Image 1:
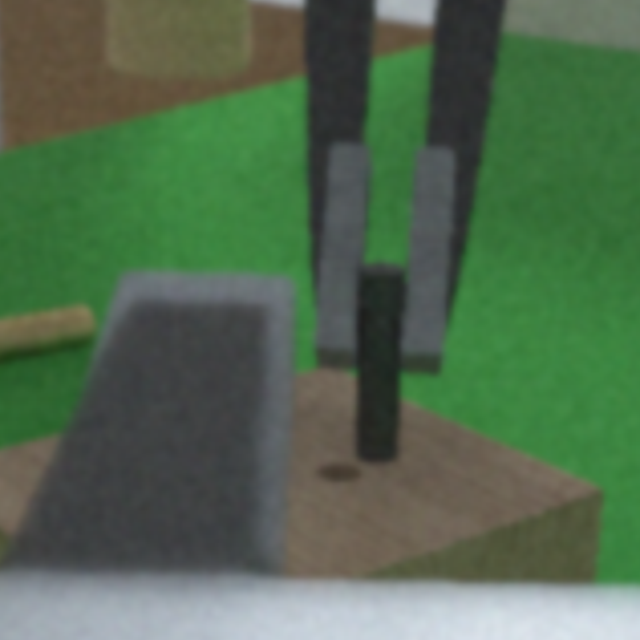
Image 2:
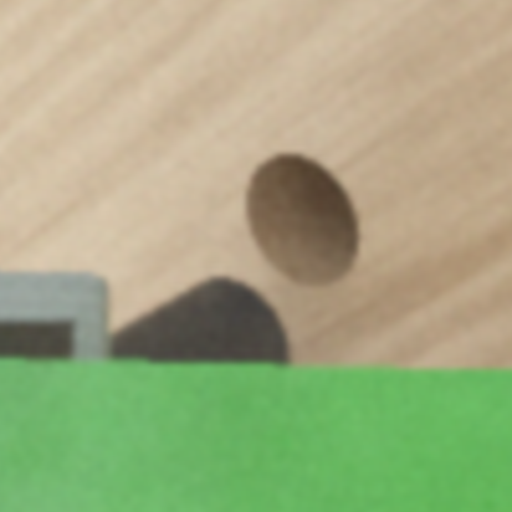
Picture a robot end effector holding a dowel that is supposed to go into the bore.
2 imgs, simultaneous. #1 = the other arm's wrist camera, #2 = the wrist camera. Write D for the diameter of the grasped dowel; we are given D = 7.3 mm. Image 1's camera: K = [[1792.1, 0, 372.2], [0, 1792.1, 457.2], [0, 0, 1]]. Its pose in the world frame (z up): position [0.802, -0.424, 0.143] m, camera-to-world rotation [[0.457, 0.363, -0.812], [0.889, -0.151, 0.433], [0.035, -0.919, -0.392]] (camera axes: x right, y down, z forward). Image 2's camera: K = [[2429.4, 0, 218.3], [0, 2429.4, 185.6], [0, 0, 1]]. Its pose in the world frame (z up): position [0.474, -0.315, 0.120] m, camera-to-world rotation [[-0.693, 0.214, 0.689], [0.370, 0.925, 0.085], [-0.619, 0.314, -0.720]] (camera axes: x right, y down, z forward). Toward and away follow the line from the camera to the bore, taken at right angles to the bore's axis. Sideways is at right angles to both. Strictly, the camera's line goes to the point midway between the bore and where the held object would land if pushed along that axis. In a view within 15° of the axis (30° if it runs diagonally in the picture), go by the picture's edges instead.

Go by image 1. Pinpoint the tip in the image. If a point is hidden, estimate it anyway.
[376, 455]
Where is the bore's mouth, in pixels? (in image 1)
[339, 472]
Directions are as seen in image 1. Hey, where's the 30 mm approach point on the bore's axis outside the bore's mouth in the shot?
[344, 298]
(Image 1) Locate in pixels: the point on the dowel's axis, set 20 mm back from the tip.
[380, 338]
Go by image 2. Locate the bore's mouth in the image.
[301, 220]
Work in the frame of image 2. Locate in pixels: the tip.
[234, 340]
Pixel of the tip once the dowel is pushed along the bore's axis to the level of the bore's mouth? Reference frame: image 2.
[278, 314]
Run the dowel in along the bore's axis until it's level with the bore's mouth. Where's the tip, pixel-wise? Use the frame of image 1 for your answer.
[375, 477]
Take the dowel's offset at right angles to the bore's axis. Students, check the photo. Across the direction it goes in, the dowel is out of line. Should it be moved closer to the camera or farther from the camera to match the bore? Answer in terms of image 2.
Closer
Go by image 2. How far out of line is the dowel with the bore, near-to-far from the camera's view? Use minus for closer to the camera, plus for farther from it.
+5.0 mm
